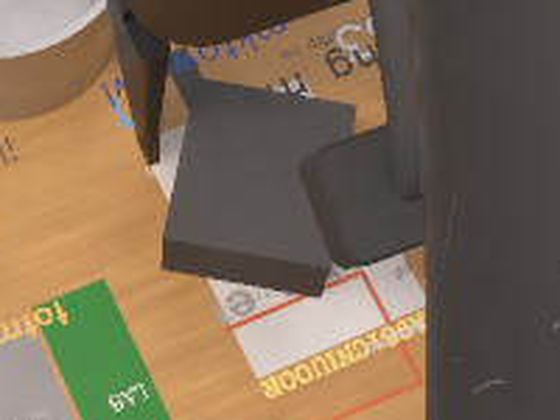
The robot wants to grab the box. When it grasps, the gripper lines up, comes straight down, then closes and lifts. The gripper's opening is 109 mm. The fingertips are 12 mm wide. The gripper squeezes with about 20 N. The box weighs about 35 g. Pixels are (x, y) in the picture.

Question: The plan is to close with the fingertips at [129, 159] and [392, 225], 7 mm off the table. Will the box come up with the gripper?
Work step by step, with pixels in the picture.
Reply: Way in: clear.
The fingers overlap it by 24 mm from their tips.
Width at the pads: 64 mm
Once gripped, the pads press on it about 5° from head-on.
Weight: about 35 g
Center of mass: [258, 188], 3 mm horizontally from the middle of where it's gripped
The pads can hold that.
Answer: Yes.
